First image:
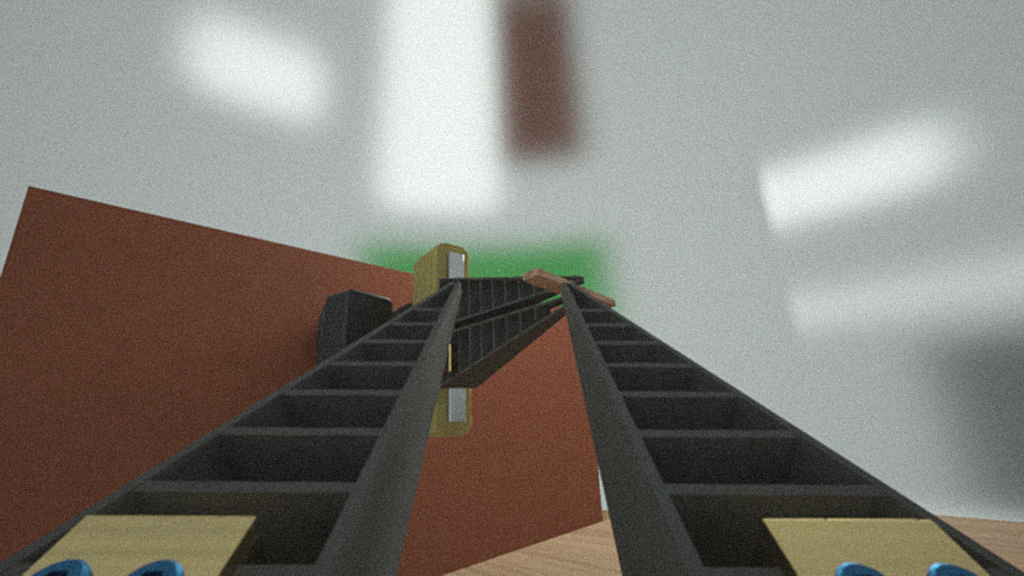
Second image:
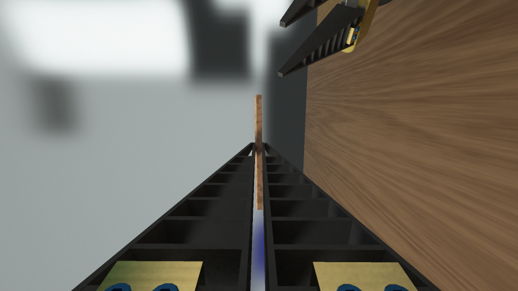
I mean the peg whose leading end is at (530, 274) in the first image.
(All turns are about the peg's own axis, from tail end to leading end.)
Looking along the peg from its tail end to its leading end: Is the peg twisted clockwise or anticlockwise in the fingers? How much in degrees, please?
clockwise, 9°
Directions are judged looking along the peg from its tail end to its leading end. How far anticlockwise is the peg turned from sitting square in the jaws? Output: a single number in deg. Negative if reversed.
-9
